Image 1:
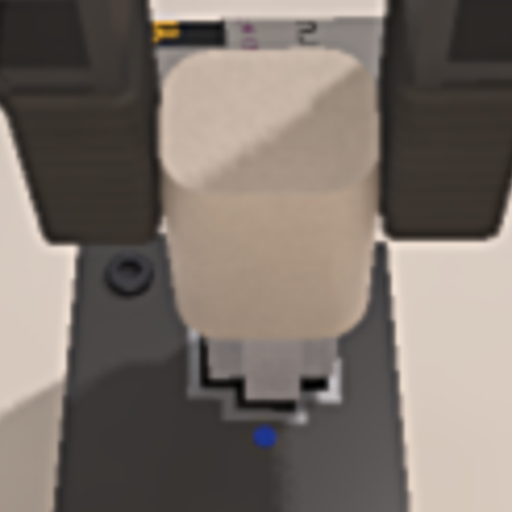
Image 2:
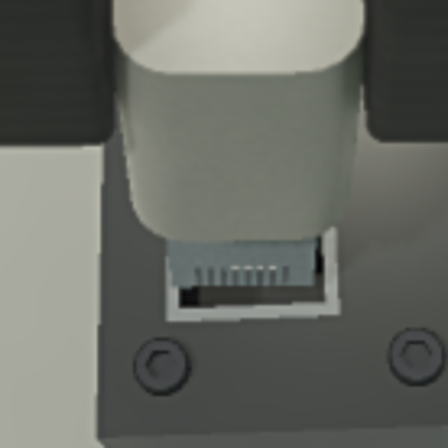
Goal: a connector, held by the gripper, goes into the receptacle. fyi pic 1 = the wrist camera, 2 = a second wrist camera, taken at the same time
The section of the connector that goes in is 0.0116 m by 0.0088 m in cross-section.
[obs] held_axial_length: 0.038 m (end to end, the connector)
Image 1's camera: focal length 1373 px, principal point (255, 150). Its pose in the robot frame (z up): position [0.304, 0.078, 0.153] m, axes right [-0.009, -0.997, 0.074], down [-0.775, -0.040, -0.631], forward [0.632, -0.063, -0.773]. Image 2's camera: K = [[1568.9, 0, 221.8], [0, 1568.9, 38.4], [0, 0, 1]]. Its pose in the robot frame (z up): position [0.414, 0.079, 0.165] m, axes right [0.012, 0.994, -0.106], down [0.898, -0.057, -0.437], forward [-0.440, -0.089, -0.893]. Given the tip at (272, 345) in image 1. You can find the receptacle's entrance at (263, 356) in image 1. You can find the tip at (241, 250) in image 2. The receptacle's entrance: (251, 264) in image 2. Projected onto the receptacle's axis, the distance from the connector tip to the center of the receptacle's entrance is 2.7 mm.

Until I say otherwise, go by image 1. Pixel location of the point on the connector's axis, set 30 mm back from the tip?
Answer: (270, 180)

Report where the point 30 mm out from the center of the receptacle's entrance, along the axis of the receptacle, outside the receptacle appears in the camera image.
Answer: (293, 162)

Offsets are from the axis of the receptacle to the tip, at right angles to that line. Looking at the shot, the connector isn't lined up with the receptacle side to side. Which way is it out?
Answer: Right

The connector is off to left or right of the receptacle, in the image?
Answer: Right

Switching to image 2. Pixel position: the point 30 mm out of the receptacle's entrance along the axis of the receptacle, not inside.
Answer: (211, 127)

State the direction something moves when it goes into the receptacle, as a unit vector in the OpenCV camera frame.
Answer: [0.11, 0.44, 0.89]

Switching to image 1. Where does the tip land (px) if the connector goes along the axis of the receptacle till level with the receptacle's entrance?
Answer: (269, 360)

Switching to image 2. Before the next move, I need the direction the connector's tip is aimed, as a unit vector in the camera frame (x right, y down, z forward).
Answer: [0.02, 0.54, 0.84]

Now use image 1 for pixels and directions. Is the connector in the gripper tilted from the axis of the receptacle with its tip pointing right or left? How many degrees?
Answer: right, 4°

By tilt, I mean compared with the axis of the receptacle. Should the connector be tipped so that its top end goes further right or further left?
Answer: right

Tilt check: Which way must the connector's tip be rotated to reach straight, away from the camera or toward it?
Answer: The tip must be rotated 7° toward the camera.

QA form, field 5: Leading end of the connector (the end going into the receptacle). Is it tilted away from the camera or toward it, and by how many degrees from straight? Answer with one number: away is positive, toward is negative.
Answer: 7°

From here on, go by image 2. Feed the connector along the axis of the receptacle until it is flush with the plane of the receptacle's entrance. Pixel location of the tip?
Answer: (244, 260)

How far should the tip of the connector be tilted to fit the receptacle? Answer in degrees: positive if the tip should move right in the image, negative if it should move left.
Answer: +7°

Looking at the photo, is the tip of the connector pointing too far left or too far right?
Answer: It's pointing too far left.
